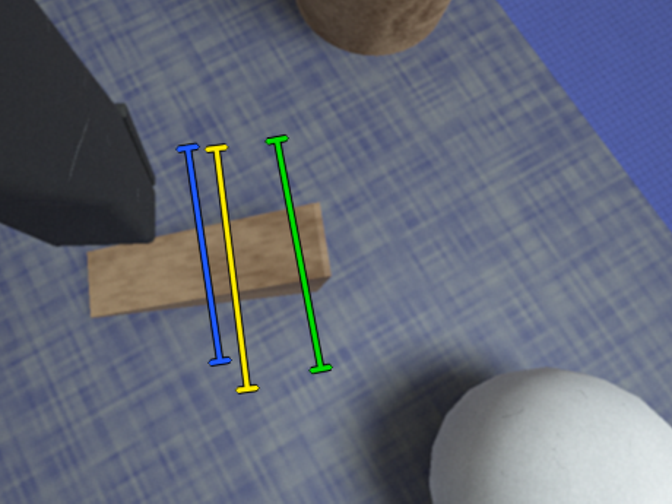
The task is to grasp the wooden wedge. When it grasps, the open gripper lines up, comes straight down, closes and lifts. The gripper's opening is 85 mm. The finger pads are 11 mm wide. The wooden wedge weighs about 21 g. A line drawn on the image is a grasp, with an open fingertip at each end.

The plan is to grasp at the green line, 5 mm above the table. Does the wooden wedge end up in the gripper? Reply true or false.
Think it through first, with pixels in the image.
Open fingertips: [276, 139] and [320, 368]
Way in: clear.
The fingers overlap it by 27 mm from their tips.
Width at the pads: 23 mm
Once gripped, the pads press on it head-on.
Weight: about 21 g
Center of mass: [232, 263], 26 mm horizontally from the middle of where it's gripped
The pads can hold that.
Answer: true
